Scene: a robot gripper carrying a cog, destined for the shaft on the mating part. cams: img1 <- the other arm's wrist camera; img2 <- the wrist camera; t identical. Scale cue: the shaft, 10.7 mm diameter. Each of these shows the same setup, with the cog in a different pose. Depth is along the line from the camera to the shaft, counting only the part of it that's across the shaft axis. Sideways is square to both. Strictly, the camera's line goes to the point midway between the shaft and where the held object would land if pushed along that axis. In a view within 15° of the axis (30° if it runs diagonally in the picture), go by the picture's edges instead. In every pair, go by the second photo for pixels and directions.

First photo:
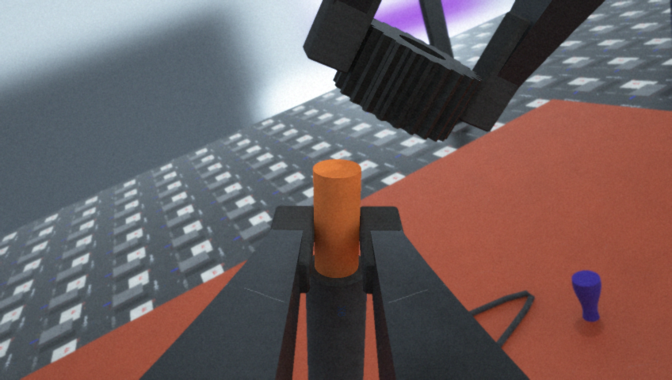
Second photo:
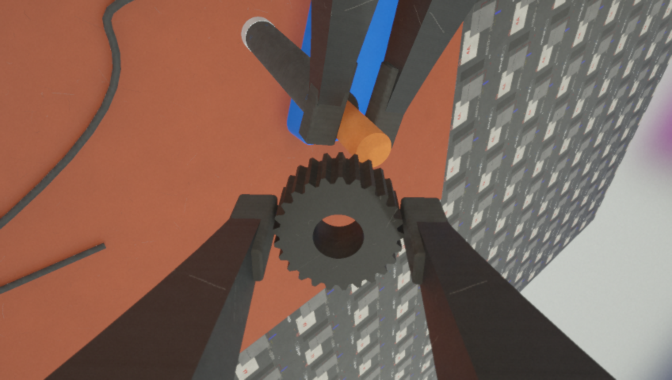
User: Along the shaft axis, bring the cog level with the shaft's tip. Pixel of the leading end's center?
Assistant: (323, 185)

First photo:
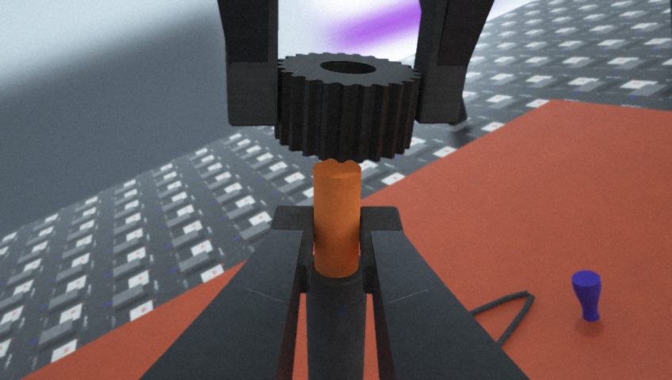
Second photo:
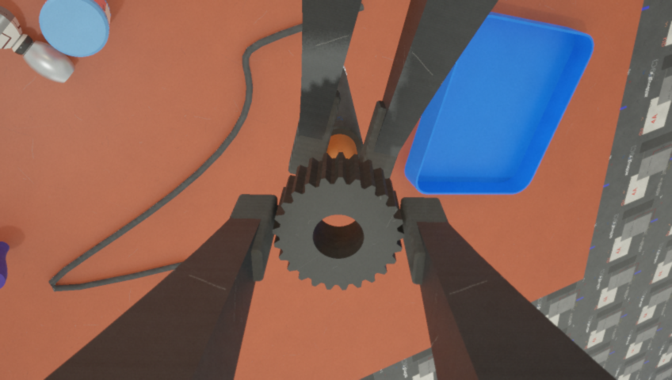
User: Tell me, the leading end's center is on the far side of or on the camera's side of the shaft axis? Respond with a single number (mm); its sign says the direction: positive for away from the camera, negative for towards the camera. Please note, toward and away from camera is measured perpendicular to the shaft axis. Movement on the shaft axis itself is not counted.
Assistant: +2
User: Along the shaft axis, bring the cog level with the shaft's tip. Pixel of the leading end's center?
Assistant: (337, 193)
